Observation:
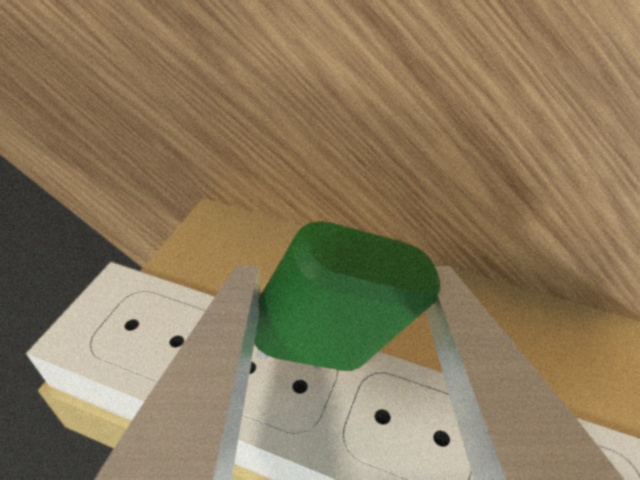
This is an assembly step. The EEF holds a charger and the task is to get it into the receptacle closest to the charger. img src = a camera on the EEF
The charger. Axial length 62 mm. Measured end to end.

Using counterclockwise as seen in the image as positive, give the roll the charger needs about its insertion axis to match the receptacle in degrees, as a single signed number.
-21.3
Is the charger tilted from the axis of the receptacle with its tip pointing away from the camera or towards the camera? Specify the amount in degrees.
away, 10.7°
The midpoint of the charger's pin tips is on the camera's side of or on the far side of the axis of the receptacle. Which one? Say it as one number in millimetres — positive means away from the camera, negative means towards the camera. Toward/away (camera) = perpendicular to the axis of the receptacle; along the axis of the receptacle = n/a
0
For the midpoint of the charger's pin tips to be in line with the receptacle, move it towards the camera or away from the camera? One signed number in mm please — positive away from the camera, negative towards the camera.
0
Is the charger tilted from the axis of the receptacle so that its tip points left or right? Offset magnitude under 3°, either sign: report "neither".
left
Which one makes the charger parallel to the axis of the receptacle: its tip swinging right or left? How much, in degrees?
right, 19.4°
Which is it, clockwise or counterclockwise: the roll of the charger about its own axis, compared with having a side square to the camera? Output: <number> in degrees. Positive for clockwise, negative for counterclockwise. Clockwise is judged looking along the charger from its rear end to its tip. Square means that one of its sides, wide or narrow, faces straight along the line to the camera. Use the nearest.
-33.6
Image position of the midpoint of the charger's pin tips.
(290, 359)
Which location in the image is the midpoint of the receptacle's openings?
(274, 377)
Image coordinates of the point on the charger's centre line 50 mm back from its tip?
(353, 283)
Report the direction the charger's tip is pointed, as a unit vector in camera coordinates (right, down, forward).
[-0.36, 0.55, 0.75]
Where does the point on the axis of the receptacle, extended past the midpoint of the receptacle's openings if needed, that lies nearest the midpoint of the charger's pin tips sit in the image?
(272, 362)
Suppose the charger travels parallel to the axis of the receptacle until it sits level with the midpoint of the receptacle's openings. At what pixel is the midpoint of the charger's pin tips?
(290, 374)
